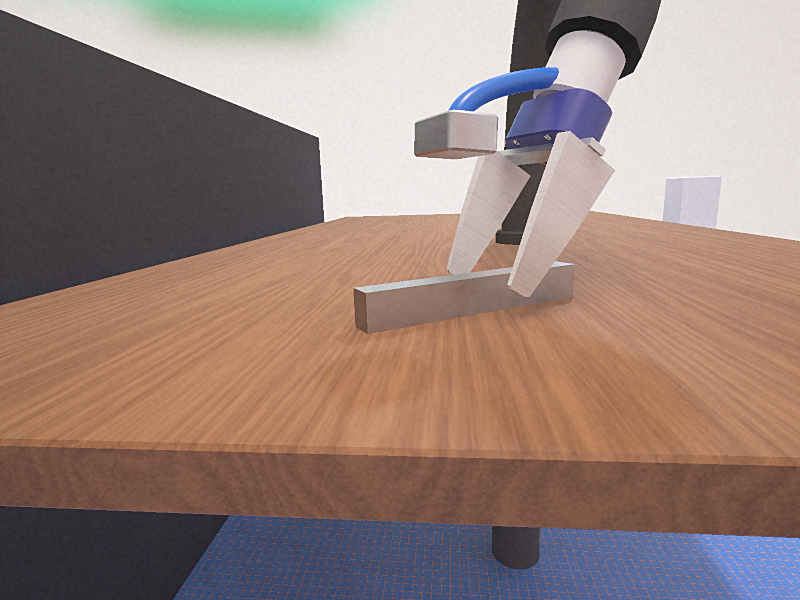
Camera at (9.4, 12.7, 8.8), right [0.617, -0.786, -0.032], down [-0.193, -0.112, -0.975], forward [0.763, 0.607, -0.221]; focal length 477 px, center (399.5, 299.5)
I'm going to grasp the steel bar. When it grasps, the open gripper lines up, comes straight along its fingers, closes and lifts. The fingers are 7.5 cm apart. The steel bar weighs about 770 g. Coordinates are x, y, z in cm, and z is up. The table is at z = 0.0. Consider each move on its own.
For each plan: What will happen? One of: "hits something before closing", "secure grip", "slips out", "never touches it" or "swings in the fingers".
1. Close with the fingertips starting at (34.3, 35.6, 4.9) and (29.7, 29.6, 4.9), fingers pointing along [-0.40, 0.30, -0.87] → never touches it
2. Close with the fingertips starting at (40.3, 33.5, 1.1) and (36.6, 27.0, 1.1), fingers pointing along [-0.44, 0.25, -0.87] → secure grip
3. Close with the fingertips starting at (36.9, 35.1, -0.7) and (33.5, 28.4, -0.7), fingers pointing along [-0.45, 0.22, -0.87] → hits something before closing
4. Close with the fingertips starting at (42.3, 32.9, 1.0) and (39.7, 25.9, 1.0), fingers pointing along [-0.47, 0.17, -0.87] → secure grip
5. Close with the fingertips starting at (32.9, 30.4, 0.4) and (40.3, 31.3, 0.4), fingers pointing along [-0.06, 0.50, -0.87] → hits something before closing
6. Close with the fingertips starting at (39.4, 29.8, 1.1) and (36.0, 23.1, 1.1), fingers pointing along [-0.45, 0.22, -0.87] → hits something before closing
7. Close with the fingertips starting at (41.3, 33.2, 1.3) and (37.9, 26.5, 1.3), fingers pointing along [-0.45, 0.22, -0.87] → secure grip
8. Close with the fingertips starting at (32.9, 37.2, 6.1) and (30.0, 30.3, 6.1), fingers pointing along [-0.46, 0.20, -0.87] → never touches it
